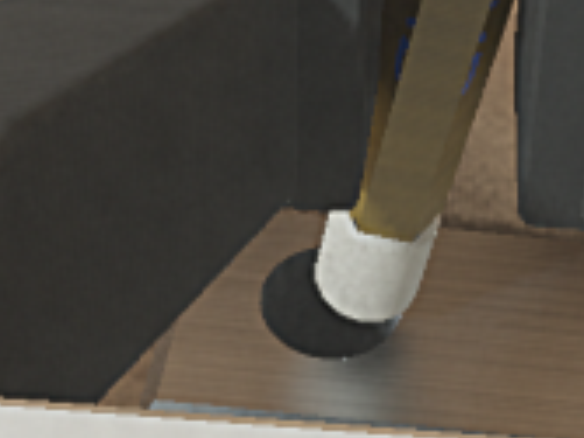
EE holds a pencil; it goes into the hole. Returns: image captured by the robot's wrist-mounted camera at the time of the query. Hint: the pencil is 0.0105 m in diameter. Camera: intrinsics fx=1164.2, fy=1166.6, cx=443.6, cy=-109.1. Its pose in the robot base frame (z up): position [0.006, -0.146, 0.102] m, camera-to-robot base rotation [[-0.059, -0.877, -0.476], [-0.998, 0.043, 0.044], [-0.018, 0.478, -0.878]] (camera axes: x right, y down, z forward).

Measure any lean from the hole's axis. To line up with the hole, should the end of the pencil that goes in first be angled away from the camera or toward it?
toward
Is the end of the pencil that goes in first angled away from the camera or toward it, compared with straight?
away
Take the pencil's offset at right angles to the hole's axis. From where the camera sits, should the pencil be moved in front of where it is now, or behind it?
behind
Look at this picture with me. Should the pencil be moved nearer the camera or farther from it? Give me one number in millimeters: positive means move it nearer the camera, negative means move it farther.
-0.9 mm
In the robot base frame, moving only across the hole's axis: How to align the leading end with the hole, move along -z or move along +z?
-z
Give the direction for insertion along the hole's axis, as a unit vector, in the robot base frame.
[-0.98, 0.18, 0.00]
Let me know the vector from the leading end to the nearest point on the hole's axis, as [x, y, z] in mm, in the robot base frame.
[0.6, 3.2, -0.9]
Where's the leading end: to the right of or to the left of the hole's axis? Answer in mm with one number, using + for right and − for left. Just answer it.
3.3
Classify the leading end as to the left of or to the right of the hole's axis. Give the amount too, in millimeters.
right, 3.3 mm
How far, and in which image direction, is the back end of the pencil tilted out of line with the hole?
5.7° to the right
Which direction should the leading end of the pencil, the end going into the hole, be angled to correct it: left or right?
right
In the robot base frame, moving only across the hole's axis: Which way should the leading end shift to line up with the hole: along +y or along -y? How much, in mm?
+y, 3.2 mm
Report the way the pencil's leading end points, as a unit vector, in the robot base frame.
[-0.95, 0.28, -0.12]
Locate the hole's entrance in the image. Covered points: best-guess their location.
(331, 300)
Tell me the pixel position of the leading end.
(365, 280)
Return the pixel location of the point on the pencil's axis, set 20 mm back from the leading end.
(404, 150)
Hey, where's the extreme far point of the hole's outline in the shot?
(338, 247)
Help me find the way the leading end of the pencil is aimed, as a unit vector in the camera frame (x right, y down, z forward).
[-0.22, 0.79, 0.57]
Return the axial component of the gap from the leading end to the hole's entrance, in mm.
4.3 mm
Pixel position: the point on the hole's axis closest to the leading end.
(334, 270)
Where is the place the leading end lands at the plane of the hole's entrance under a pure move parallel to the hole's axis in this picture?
(361, 310)
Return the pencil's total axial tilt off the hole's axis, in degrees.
9.0°
